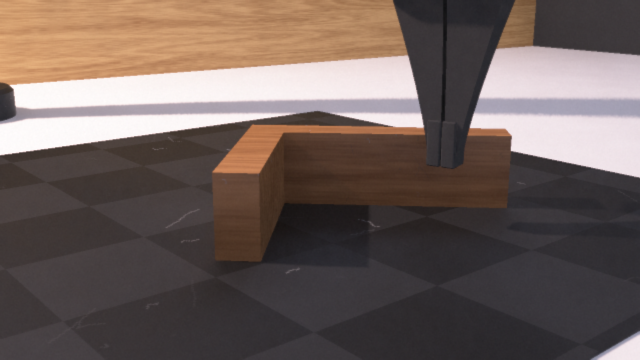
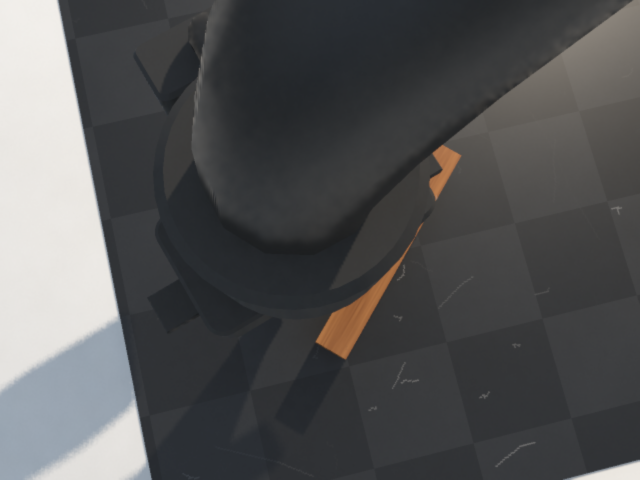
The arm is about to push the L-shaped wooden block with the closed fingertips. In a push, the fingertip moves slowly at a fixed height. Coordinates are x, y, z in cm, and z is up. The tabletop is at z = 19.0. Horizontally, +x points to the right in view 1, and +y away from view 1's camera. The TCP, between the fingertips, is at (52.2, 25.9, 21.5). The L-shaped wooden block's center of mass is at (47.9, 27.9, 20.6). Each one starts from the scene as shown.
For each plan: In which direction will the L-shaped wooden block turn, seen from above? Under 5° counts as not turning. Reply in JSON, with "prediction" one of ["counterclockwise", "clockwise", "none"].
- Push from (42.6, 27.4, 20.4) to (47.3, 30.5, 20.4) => {"prediction": "clockwise"}
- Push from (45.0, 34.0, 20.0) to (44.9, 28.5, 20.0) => {"prediction": "counterclockwise"}
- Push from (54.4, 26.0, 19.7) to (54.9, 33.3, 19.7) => {"prediction": "counterclockwise"}
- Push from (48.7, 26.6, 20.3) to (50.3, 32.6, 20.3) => {"prediction": "counterclockwise"}
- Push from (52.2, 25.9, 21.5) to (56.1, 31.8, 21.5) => {"prediction": "counterclockwise"}
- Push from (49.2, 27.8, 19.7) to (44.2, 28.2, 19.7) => {"prediction": "none"}
